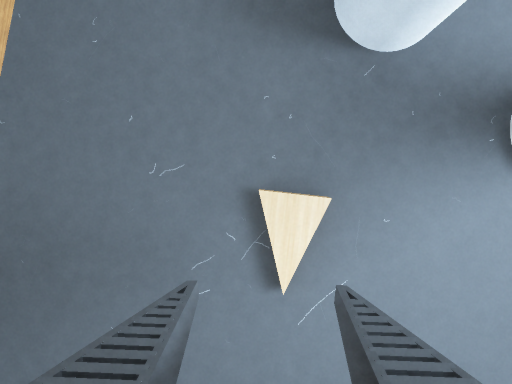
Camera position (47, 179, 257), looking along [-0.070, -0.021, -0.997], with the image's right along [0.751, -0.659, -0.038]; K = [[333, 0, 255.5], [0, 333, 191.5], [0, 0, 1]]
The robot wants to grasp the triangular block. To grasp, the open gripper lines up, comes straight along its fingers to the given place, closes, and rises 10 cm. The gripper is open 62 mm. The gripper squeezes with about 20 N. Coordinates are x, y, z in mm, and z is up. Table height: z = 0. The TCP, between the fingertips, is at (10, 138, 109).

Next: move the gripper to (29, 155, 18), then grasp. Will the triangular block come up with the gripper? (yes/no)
no

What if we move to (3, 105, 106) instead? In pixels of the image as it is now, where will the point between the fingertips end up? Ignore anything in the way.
(301, 350)

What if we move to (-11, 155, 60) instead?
(221, 263)

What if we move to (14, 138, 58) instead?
(272, 257)
